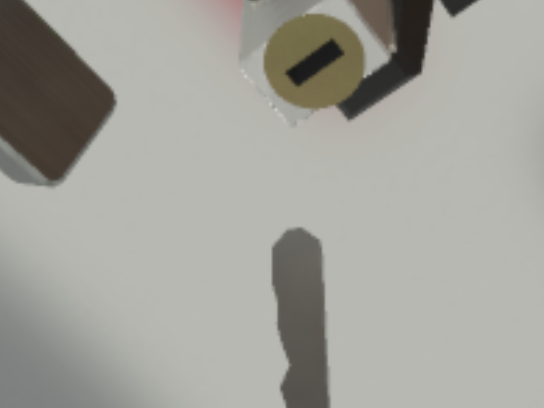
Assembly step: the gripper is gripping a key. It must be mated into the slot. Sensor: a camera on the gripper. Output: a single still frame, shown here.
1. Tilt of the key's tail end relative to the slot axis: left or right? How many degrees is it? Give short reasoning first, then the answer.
Tip at (295, 233)
20 mm back along its center line: (299, 344)
If it were straight, that would be at (295, 329)
The difference has a component of 4.0 px right
At about 7.56 px/mm, that's 4.0 / 7.56 = 0.5 mm
Its tail end leans asin(0.5 / 20) = 1° that way, so its tip points left
So: 1 deg right

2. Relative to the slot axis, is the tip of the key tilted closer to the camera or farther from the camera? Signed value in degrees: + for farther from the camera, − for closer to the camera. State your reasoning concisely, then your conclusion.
If it were straight, the key would be seen about 38° from end-on
It's seen about 46° from end-on
Its tail end leans 46 - 38 = 8° farther from the camera, so its tip points closer to the camera
So: -8

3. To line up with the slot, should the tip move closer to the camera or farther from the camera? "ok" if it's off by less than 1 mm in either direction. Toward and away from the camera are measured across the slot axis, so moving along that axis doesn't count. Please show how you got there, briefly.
Tip at (295, 233), slot at (314, 63)
Gap along the axis ≈ 4.6 mm
Pushed straight in, it lands at (295, 213)
Its miss has a component of 150.0 px farther from the camera
Scale that way ≈ 6.43 px/mm
Offset = 150.0 / 6.43 = 23.3 mm
So: Closer

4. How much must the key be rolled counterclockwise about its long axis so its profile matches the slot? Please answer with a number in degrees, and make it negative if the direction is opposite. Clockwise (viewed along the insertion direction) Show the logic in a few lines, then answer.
Across its tip, its midline runs from (288, 234) to (303, 232)
Matched to the slot, that would run from (289, 237) to (301, 230)
So it's rolled about 27° clockwise
So: 27
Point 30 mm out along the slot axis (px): (316, 206)
